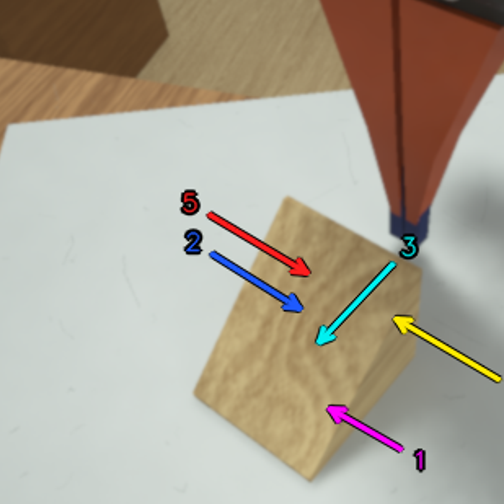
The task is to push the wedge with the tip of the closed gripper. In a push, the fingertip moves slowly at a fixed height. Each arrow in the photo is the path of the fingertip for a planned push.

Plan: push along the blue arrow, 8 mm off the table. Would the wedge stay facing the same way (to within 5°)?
No.
